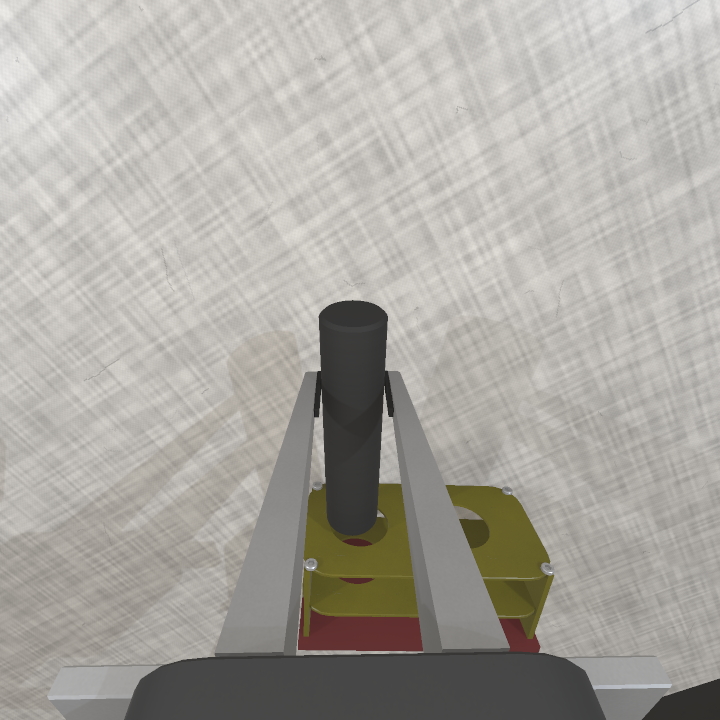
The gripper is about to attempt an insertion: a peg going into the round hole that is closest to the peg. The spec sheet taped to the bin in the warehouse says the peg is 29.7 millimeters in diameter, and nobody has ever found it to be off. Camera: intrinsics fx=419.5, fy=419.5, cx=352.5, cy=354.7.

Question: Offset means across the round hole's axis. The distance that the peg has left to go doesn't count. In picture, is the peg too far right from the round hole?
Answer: No

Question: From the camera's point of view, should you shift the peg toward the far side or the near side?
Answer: The far side

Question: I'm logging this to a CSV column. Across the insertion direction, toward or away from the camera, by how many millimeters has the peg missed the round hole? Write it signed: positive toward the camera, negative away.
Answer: 2

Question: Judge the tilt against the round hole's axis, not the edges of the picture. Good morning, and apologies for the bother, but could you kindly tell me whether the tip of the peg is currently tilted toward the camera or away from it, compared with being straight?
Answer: Away

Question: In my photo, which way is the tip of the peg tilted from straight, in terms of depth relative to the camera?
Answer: Away from the camera

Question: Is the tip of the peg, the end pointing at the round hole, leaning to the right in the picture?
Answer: Yes
